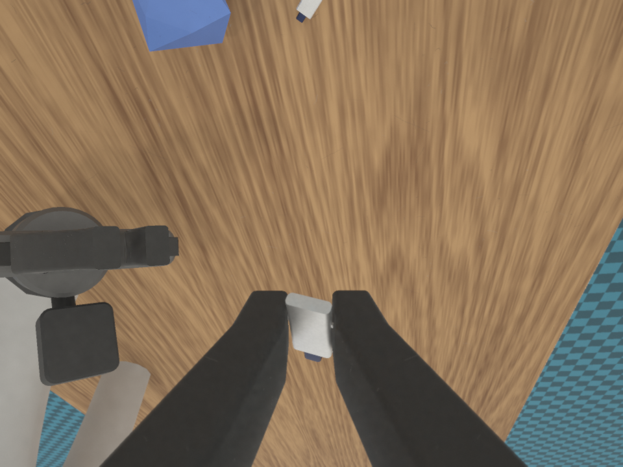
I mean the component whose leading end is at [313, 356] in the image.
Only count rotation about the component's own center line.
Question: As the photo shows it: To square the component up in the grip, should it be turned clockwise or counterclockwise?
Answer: counterclockwise

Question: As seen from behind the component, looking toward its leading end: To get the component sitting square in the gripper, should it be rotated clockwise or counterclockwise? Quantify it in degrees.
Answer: 18° counterclockwise
